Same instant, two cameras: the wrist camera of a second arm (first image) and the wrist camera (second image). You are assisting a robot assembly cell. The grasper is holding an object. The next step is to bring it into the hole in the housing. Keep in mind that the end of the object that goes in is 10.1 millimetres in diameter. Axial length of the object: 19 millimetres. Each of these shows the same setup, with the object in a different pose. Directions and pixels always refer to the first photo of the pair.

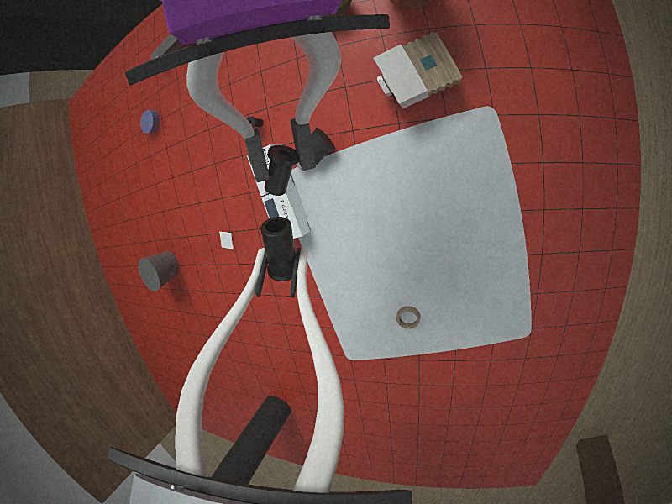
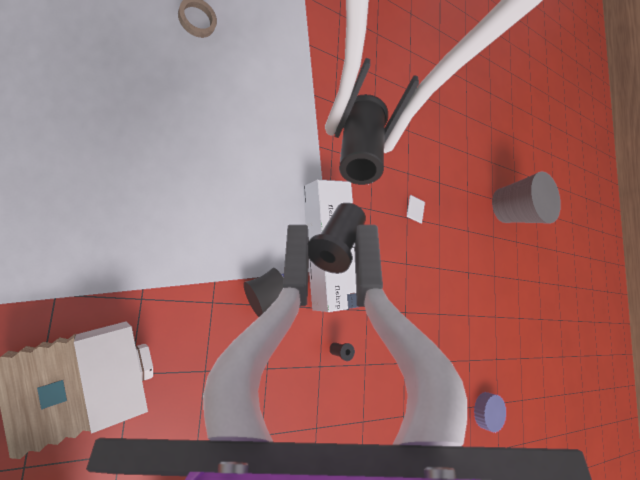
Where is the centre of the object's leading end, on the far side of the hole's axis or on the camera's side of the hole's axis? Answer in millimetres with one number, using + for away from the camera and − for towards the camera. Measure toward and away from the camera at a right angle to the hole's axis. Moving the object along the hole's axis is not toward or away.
1

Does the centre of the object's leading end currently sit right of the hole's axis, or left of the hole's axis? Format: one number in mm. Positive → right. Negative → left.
2
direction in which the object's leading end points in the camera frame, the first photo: [-0.32, 0.67, 0.68]

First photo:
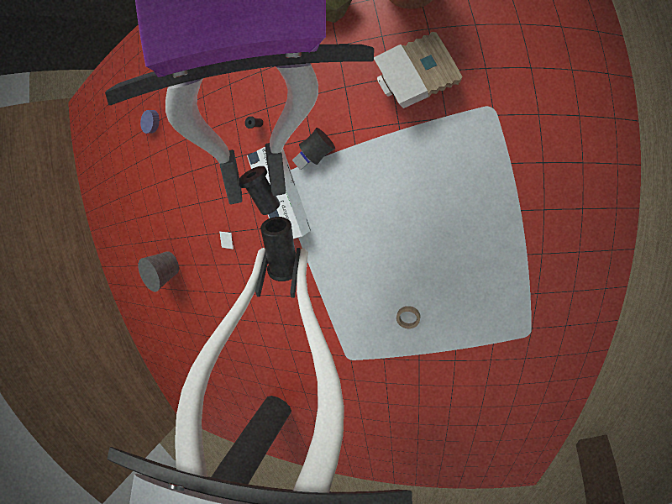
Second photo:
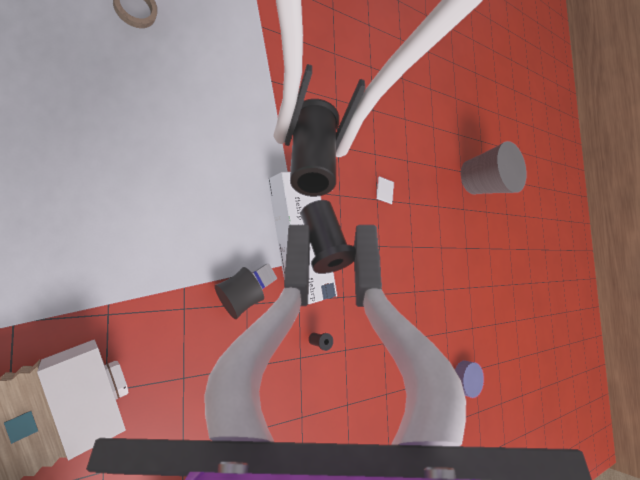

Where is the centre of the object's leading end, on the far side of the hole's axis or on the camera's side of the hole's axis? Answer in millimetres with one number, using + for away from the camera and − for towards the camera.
-1

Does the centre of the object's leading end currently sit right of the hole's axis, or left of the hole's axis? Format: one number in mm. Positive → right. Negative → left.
-1
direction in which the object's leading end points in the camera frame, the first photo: [0.32, 0.68, 0.66]

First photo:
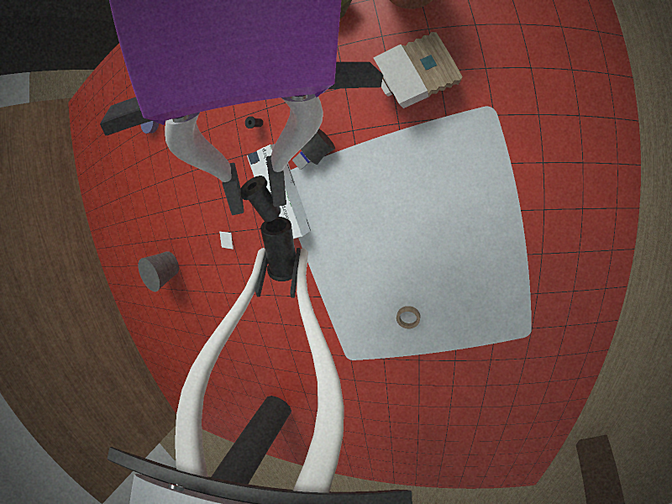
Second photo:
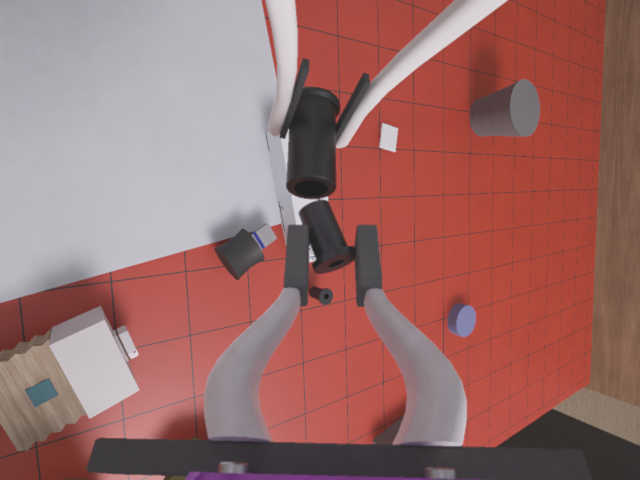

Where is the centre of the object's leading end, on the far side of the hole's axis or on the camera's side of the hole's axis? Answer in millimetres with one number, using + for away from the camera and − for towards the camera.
2

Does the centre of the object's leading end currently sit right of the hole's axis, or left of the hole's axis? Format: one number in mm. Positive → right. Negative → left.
-1
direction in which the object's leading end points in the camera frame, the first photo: [0.34, 0.58, 0.74]

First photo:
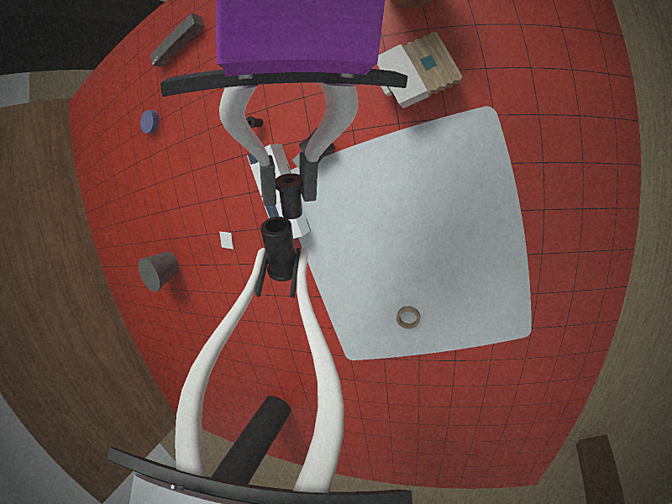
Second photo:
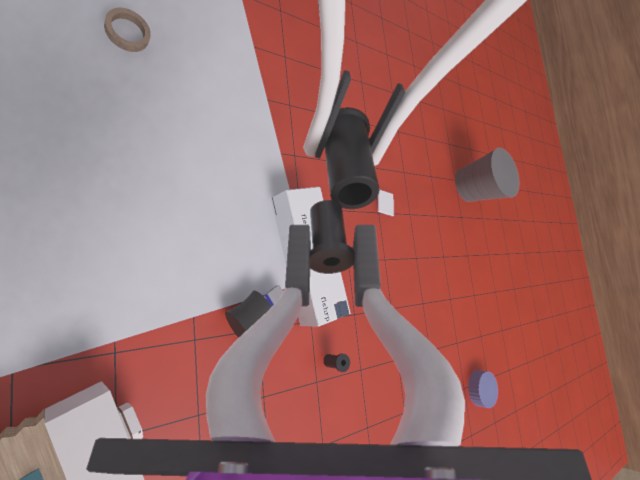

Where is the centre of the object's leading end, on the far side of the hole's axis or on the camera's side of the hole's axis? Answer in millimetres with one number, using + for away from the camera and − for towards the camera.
4

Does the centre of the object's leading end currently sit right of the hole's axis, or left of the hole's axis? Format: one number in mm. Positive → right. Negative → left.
9
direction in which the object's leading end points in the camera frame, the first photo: [0.00, 0.72, 0.70]

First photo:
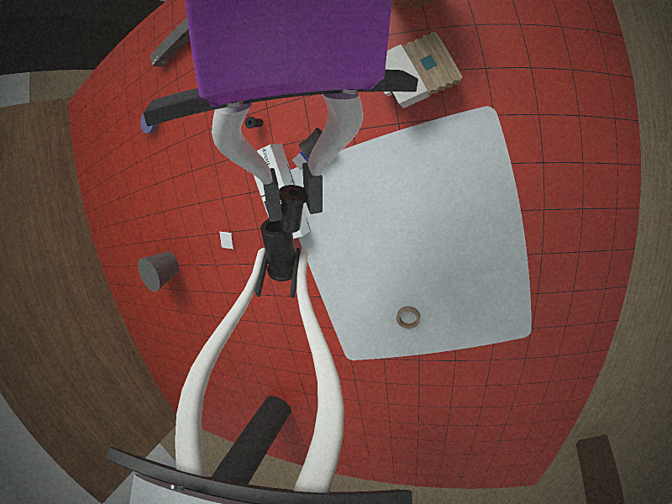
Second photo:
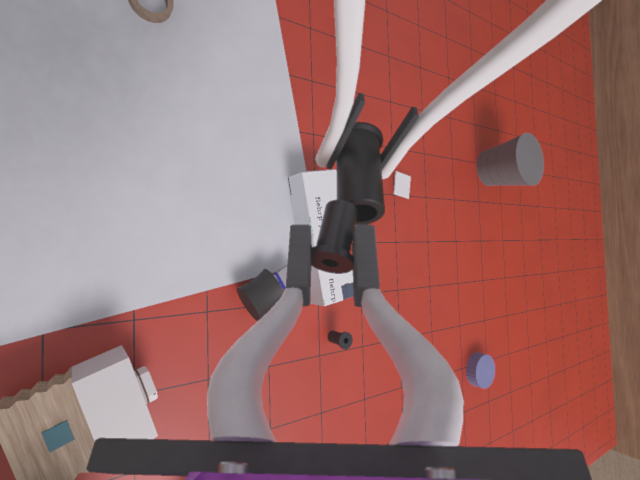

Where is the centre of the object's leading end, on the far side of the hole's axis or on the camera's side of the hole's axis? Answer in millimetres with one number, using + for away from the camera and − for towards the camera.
-4

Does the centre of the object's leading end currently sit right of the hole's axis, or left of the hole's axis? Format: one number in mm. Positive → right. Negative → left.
7
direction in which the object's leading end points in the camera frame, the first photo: [-0.18, 0.74, 0.65]
